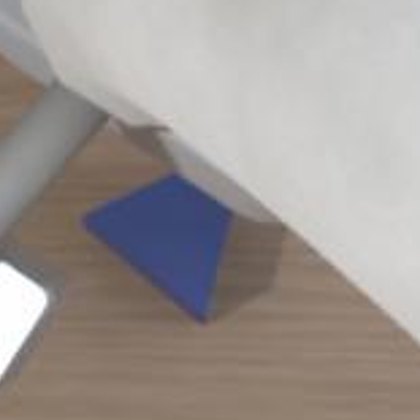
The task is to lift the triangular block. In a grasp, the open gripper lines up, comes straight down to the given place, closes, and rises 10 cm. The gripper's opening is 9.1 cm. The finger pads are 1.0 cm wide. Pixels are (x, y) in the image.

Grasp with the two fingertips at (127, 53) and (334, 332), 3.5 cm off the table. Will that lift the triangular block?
No
